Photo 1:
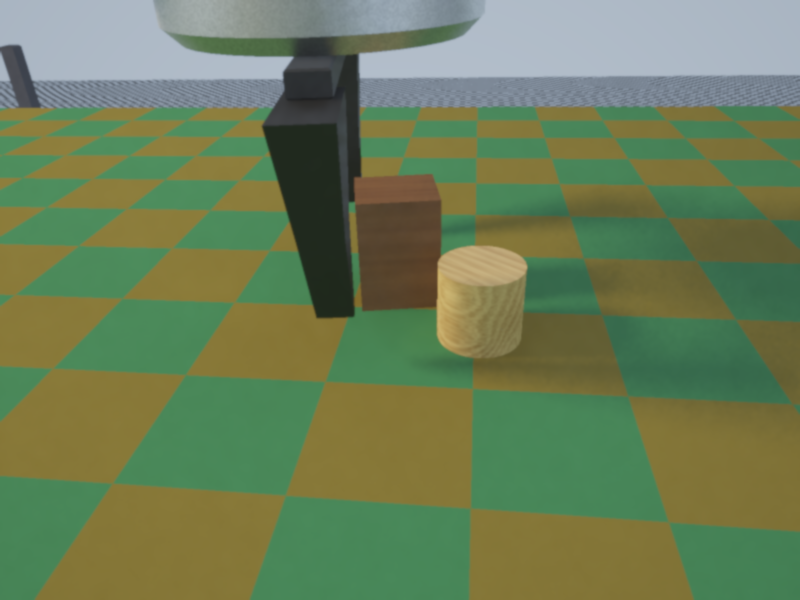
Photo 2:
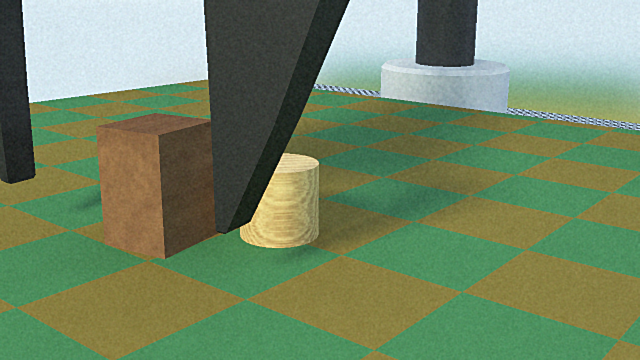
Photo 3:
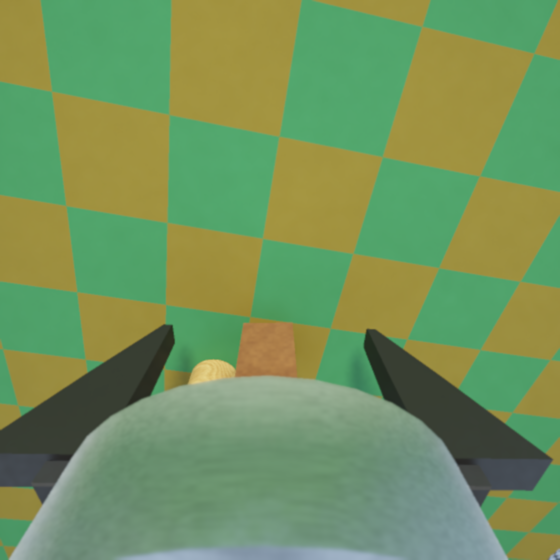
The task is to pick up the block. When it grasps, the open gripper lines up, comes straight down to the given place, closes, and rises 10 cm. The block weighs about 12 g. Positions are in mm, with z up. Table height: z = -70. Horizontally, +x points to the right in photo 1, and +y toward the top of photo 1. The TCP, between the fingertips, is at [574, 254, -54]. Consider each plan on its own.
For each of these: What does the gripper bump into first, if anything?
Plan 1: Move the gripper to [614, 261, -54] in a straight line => The cylinder
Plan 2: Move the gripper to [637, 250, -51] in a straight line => Nothing
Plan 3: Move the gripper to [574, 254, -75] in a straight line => The table
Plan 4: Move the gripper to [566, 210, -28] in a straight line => Nothing
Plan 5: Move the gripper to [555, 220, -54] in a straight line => Nothing
